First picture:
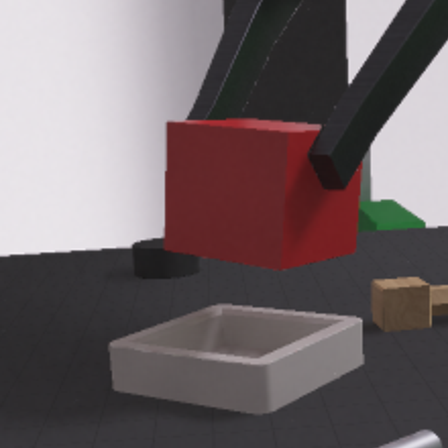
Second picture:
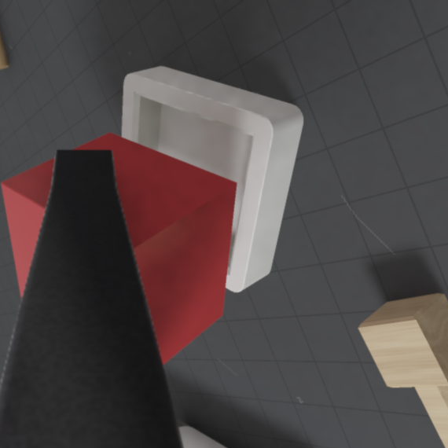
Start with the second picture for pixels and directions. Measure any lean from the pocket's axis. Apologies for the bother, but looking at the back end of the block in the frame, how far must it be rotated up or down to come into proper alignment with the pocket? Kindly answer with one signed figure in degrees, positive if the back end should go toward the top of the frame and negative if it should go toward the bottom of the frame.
+6°
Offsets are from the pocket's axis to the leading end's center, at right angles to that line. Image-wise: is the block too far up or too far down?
Too far down
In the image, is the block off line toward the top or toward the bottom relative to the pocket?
Toward the bottom
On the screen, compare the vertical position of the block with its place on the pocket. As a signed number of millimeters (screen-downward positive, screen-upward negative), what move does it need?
-12.3 mm
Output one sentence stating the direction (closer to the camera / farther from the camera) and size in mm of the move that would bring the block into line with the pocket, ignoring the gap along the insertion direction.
Move it 14.2 mm farther from the camera.
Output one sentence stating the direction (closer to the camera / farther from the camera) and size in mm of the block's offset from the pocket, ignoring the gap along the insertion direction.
The block is 14.2 mm closer to the camera.
